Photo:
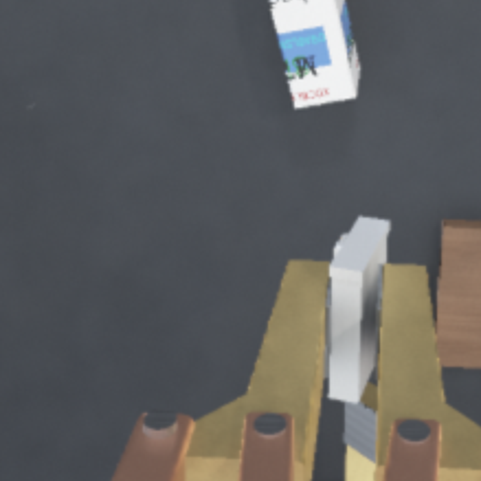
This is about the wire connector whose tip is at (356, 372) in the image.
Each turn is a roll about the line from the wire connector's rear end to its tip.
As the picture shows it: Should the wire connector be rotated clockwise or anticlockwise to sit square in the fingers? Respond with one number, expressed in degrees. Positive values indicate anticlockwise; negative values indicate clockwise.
13
